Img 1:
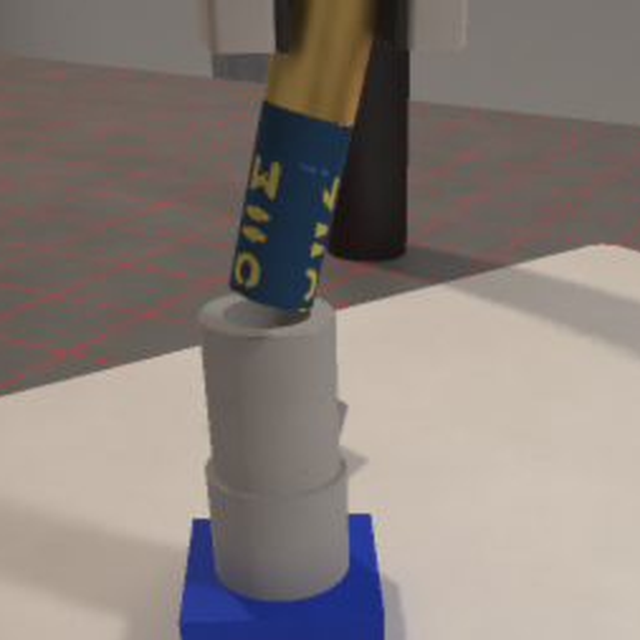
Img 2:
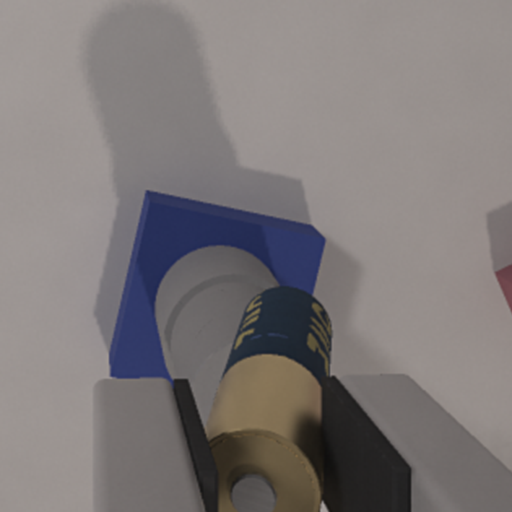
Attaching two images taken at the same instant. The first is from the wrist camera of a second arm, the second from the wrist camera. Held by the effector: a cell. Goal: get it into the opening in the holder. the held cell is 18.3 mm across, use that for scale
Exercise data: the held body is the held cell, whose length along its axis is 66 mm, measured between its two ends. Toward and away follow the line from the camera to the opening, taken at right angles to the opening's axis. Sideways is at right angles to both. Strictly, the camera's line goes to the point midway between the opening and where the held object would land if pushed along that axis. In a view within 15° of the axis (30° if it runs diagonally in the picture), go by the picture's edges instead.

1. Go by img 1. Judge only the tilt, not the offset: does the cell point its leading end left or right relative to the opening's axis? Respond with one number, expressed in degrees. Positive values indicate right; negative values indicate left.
-15

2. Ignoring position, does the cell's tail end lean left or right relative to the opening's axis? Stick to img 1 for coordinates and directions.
right

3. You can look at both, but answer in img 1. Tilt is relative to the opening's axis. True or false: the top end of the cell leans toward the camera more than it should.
False

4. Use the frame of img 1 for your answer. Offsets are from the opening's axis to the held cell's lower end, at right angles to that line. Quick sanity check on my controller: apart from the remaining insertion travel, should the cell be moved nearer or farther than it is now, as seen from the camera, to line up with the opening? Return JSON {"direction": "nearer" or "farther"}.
{"direction": "farther"}

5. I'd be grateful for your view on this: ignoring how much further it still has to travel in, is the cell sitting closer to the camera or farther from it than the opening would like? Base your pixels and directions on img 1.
closer

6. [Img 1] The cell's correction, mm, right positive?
-1.1 mm
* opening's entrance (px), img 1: (267, 312)
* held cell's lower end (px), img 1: (270, 297)
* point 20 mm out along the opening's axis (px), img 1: (261, 226)
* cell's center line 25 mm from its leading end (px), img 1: (295, 176)
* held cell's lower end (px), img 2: (286, 329)
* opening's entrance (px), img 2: (261, 407)
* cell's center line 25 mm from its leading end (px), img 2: (276, 378)
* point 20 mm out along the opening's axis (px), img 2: (279, 449)
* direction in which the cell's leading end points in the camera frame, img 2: [0.21, -0.10, 0.97]
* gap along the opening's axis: 1.08 cm
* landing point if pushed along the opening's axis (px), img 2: (275, 313)
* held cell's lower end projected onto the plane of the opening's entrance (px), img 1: (273, 345)
